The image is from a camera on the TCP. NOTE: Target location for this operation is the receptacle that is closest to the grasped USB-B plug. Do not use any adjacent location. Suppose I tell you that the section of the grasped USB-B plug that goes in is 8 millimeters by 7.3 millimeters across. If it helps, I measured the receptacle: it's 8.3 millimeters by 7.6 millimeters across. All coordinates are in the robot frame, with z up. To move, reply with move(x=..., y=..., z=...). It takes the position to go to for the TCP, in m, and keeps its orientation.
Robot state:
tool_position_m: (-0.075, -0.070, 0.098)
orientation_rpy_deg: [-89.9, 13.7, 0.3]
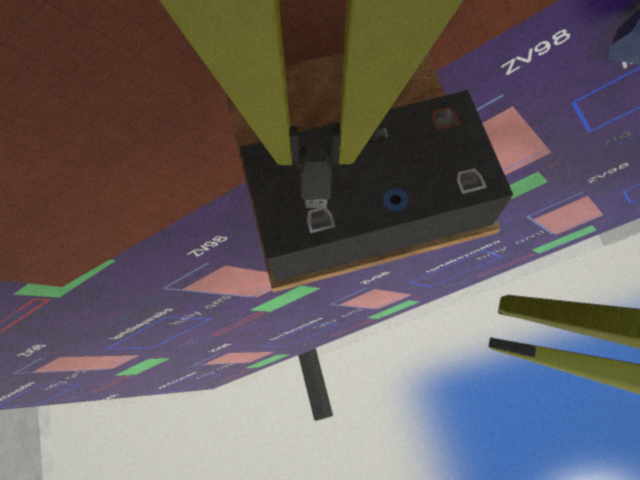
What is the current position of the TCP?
(-0.075, -0.070, 0.098)
